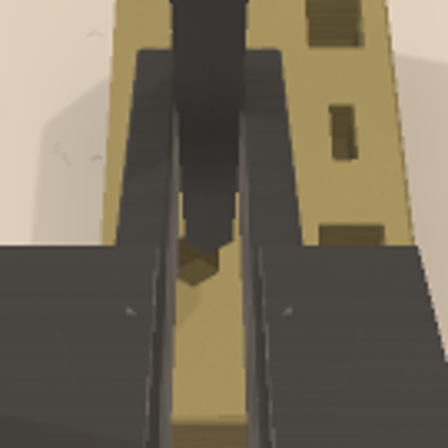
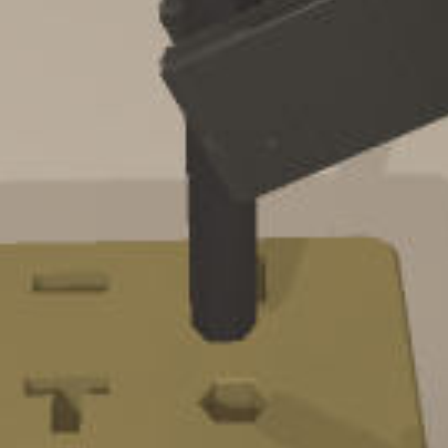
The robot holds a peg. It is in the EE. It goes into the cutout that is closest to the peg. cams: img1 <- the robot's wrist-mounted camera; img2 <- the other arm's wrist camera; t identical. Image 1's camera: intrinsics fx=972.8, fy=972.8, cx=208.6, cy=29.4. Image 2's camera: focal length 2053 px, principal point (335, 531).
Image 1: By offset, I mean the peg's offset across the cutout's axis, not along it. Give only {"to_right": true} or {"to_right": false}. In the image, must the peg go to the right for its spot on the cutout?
{"to_right": false}
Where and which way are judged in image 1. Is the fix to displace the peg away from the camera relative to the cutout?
No
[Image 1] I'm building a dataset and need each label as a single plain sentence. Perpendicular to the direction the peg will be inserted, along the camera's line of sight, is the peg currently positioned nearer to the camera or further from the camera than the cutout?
It is positioned further from the camera.
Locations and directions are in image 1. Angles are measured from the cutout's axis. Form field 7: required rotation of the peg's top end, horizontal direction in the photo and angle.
Left, 2°
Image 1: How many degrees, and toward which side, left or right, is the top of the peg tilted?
2 degrees, right
